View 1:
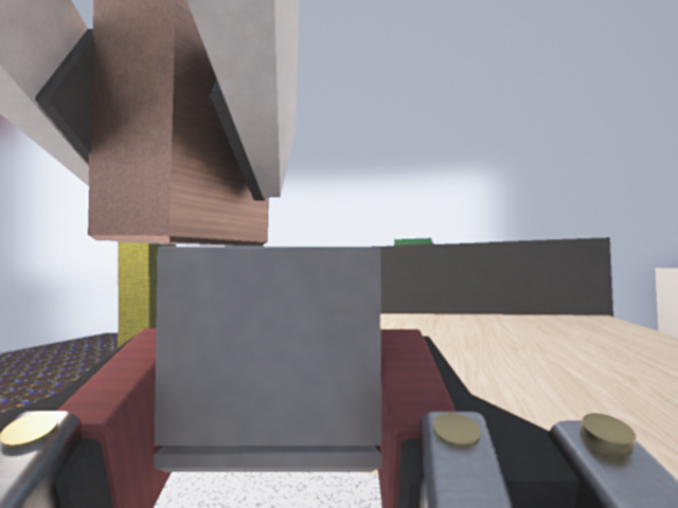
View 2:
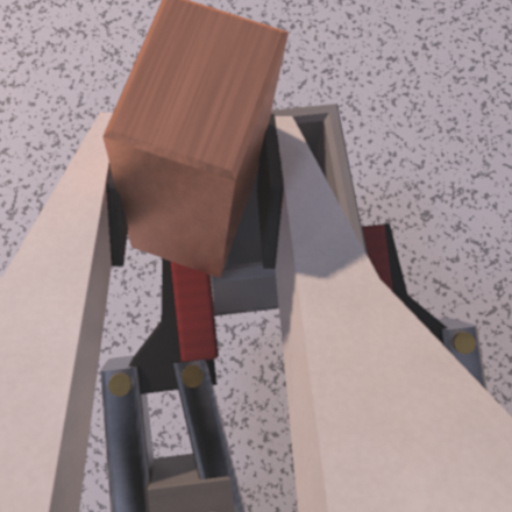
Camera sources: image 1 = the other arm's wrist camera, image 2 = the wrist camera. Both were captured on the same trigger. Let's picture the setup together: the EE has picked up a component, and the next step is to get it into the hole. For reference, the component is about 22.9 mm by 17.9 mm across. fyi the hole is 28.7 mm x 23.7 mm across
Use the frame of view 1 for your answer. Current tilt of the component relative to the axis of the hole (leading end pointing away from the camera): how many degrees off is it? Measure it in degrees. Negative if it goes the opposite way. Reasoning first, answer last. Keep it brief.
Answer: Leading end at (185, 244)
30 mm back along its center line: (190, 69)
If it were straight, that would be at (188, 72)
The difference has a component of 3.7 px towards the camera
At about 2.82 px/mm, that's 3.7 / 2.82 = 1.3 mm
Its rear end leans asin(1.3 / 30) = 2° that way, so its leading end points away from the camera
=> 2
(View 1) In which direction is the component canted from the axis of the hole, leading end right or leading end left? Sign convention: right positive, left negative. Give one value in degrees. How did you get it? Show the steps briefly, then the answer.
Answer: Leading end at (185, 244)
30 mm back along its center line: (190, 69)
If it were straight, that would be at (188, 72)
The difference has a component of 3.3 px right
At about 6.16 px/mm, that's 3.3 / 6.16 = 0.5 mm
Its rear end leans asin(0.5 / 30) = 1° that way, so its leading end points left
=> -1
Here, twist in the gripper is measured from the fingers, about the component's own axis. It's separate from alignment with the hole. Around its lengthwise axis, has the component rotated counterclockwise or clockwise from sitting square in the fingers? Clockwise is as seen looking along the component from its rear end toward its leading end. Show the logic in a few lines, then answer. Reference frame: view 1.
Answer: Across its leading end, its midline runs from (130, 241) to (227, 245)
Square in the fingers, that would run from (149, 242) to (212, 245)
So it's rolled about 19° clockwise
=> clockwise
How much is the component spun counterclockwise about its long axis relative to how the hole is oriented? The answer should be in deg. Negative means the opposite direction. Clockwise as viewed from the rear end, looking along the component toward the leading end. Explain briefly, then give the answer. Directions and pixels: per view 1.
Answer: Across its leading end, its midline runs from (130, 241) to (227, 245)
Matched to the hole, that would run from (158, 242) to (206, 245)
So it's rolled about 26° clockwise
=> -26
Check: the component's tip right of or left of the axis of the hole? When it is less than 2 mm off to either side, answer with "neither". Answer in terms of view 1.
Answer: left
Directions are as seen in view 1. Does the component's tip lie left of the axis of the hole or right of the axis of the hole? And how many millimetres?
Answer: left, 17.1 mm
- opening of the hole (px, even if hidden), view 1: (286, 251)
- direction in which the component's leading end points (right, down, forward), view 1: [-0.03, 1.00, 0.00]
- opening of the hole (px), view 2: (278, 188)
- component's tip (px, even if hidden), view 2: (195, 210)
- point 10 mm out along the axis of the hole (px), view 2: (282, 168)
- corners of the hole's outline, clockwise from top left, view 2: (211, 130), (324, 118), (349, 250), (228, 264)
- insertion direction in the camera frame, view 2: [-0.01, 0.37, 0.93]
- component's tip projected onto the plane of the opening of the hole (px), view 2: (195, 212)
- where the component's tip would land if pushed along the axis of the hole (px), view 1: (185, 250)
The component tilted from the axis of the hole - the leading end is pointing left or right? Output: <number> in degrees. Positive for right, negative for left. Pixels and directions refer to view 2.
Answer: -2
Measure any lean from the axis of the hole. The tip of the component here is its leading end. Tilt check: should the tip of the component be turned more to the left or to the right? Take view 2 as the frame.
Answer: right
